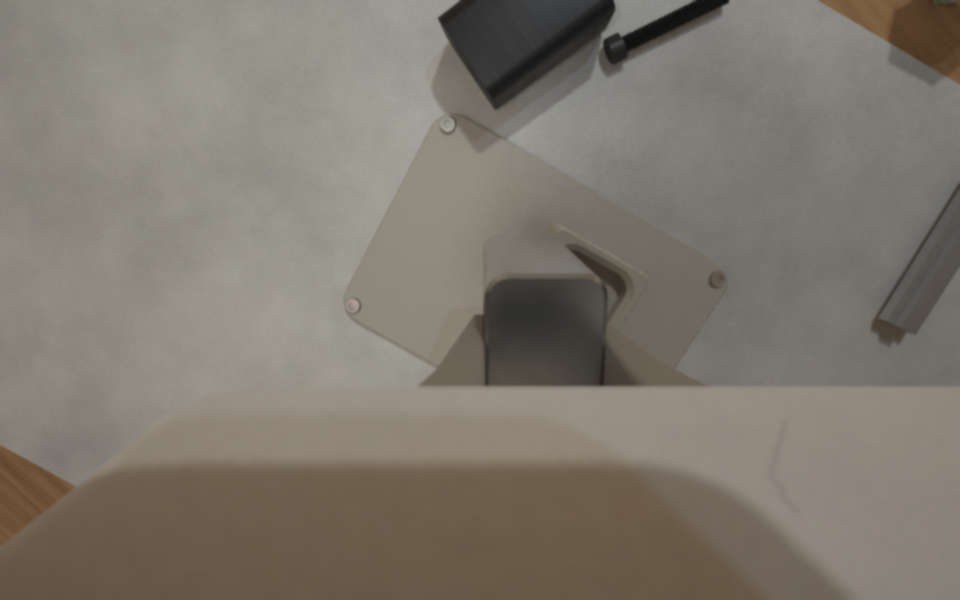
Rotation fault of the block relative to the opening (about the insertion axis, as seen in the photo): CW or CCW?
CCW

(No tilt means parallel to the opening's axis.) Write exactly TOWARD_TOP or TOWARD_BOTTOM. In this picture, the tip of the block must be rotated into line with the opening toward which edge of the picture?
TOWARD_BOTTOM

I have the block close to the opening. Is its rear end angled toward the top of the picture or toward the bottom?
Bottom

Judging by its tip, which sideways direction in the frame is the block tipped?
Left

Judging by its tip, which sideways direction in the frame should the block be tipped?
Right

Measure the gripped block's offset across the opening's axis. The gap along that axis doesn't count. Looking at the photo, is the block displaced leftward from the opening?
Yes

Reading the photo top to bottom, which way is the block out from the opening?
Toward the top
